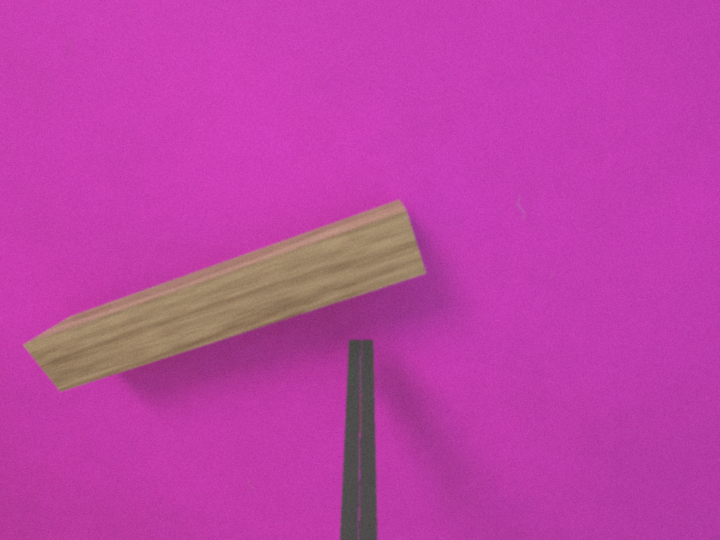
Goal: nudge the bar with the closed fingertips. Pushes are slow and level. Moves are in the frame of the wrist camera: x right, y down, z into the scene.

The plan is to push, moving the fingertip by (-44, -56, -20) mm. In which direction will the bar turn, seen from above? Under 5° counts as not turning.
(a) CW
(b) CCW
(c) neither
b

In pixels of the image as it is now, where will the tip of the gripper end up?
(228, 197)
